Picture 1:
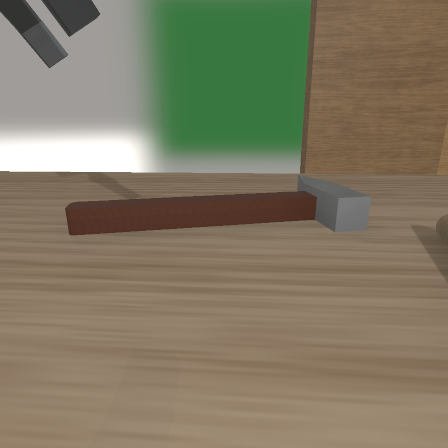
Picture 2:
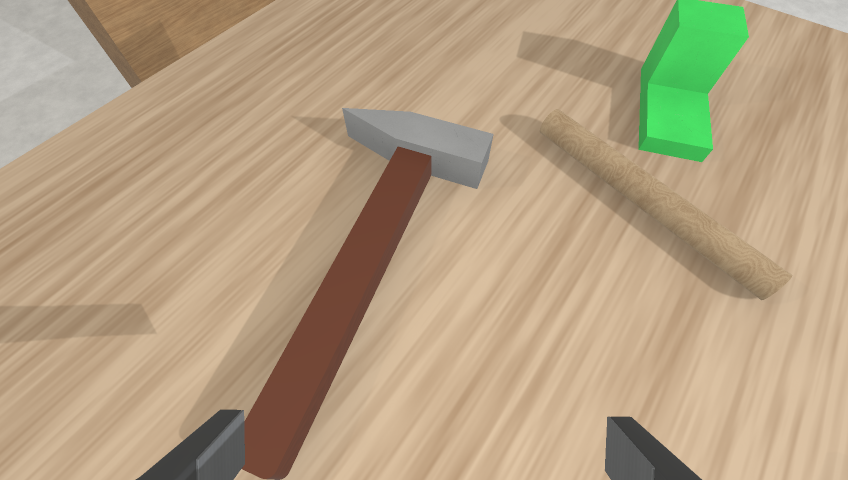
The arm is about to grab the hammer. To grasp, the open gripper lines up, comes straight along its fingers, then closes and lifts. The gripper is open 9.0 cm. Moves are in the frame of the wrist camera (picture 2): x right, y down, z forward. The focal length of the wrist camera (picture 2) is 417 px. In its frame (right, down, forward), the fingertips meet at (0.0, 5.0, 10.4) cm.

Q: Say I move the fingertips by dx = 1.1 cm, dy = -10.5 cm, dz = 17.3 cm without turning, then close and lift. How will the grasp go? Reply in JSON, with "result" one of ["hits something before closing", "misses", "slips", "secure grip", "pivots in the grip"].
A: {"result": "slips"}

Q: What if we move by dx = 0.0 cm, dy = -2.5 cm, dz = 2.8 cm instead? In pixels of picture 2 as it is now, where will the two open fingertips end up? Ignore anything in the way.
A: (283, 317) and (566, 321)

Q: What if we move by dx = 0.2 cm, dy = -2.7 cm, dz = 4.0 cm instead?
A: (300, 305) and (561, 309)

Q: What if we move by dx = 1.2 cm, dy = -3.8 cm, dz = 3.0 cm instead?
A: (322, 274) and (602, 278)
